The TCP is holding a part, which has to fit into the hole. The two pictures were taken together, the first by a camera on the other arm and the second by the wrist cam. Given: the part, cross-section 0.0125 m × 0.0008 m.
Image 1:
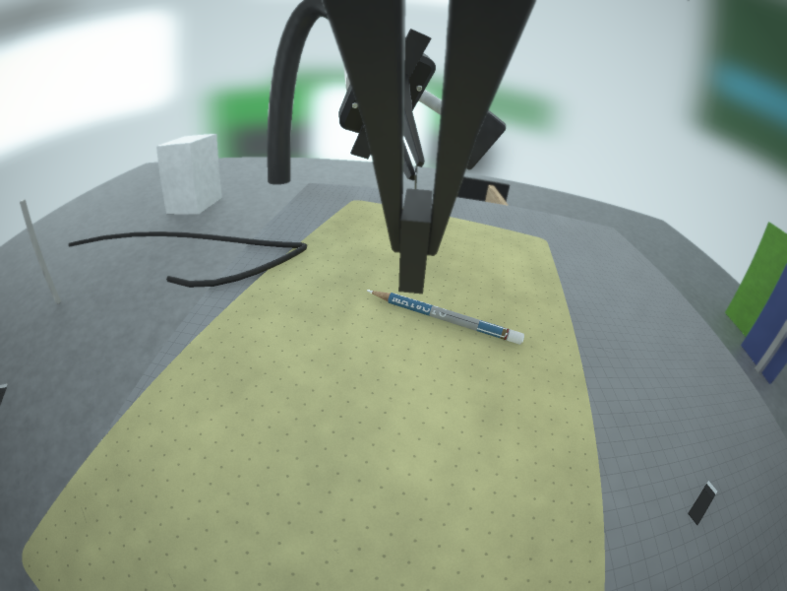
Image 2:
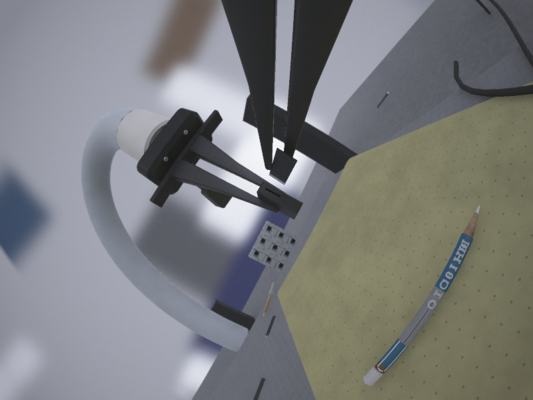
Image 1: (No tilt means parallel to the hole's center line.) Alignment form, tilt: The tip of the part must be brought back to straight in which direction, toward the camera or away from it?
The tip must be brought back 7° away from the camera.
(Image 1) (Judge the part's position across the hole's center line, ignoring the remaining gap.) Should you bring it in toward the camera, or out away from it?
In toward the camera
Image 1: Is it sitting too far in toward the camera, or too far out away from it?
Too far out away from it
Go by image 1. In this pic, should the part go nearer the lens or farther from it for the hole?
Nearer
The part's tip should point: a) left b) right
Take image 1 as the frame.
a
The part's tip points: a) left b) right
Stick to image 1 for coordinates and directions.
b
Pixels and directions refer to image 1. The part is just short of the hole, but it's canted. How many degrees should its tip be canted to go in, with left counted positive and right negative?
+2°
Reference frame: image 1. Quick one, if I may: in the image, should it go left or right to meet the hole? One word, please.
right
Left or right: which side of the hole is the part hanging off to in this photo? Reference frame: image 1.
left
